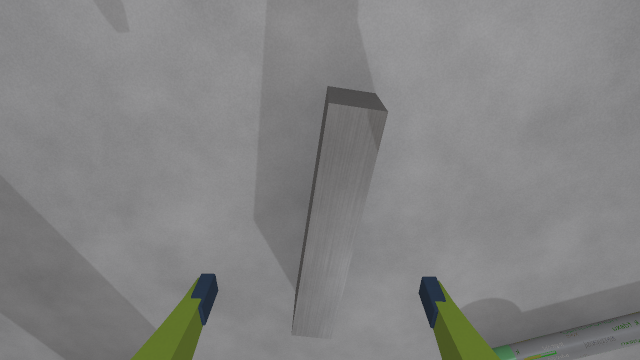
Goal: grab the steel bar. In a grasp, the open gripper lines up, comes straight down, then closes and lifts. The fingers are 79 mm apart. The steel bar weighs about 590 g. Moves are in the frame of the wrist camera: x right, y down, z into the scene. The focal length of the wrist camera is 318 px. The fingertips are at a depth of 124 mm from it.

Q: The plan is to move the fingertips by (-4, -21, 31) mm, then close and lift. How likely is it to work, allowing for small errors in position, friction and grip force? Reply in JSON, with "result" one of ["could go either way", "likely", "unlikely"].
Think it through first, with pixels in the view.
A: Open fingertips: (230, 217) and (391, 219)
Their height above the table: 10 mm
Way in: clear.
The fingers overlap it by 19 mm from their tips.
Width at the pads: 21 mm
Once gripped, the pads press on it about 5° from head-on.
Weight: about 590 g
Center of mass: (329, 225), 1 mm horizontally from the middle of where it's gripped
The pads can hold that.
Answer: {"result": "likely"}

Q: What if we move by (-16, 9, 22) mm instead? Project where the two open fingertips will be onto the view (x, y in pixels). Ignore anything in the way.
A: (198, 285) and (370, 287)

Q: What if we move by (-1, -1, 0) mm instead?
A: (214, 279) and (417, 281)

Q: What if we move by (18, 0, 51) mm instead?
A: (279, 252) and (423, 254)

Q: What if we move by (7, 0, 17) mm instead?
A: (244, 269) and (422, 271)

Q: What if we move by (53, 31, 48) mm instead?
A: (344, 310) and (490, 312)

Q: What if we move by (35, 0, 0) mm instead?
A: (307, 282) and (509, 284)

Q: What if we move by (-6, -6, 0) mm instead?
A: (202, 266) and (404, 268)

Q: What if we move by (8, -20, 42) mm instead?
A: (258, 218) and (409, 220)
